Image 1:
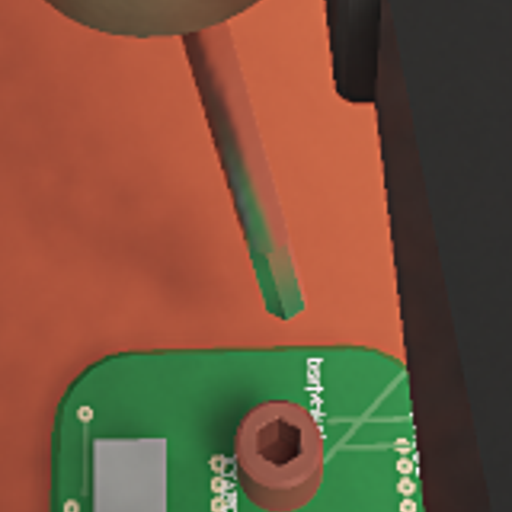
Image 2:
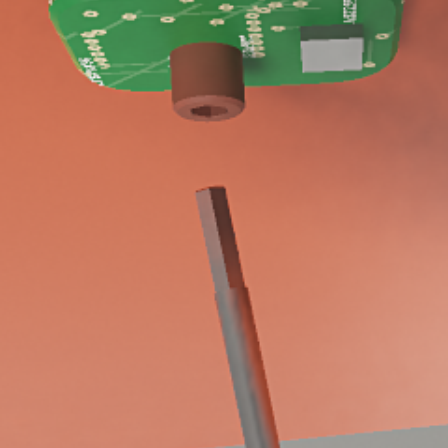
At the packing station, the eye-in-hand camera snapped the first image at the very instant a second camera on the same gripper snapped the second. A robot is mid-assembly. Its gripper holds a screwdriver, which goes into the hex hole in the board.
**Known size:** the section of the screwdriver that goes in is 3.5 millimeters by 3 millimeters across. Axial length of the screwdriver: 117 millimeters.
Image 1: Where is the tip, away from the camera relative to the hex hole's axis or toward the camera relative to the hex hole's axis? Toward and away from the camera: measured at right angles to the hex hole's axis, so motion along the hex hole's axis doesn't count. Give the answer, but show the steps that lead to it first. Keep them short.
Image 1: tip at (286, 301), hex hole at (278, 441)
Image 2: tip at (210, 189), hex hole at (209, 111)
Let g be the gap along the axis, d the offset away from image 1's camera, and s the offset to the right in image 1
s ≈ 0.8 mm
In image 1 it looks 9.9 mm out along the axis: 0.37 g + 0.93 d = 9.9
In image 2 it looks 7.2 mm out along the axis: 0.95 g + 0.3 d + 0.01 s = 7.2
Solving: g = 4.8 mm, d = 8.7 mm
=> Away
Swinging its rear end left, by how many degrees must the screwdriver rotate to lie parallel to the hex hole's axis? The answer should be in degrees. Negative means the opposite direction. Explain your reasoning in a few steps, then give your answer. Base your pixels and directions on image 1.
Tip at (286, 301)
30 mm back along its center line: (219, 78)
If it were straight, that would be at (283, 105)
The difference has a component of 63.4 px left
At about 14.54 px/mm, that's 63.4 / 14.54 = 4.4 mm
Its rear end leans asin(4.4 / 30) = 8° that way, so its tip points right
=> -8
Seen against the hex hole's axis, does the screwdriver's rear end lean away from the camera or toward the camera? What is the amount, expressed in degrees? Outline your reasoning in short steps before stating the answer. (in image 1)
Tip at (286, 301)
30 mm back along its center line: (219, 78)
If it were straight, that would be at (283, 105)
The difference has a component of 30.7 px away from the camera
At about 13.23 px/mm, that's 30.7 / 13.23 = 2.3 mm
Its rear end leans asin(2.3 / 30) = 4° that way, so its tip points toward the camera
=> Away, 4 deg
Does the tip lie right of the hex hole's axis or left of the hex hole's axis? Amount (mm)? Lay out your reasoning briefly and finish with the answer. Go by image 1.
Tip at (286, 301), hex hole at (278, 441)
Gap along the axis ≈ 4.8 mm
Pushed straight in, it lands at (286, 328)
Its miss has a component of 10.0 px right
Scale that way ≈ 12.94 px/mm
Offset = 10.0 / 12.94 = 0.8 mm
=> Right, 0.8 mm
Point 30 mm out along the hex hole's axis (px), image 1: (274, 260)
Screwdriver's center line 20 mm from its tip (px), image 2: (251, 390)
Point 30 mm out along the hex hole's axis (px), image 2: (227, 438)
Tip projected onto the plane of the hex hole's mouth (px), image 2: (207, 140)
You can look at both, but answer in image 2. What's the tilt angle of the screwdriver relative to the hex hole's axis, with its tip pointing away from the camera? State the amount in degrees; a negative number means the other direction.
-4
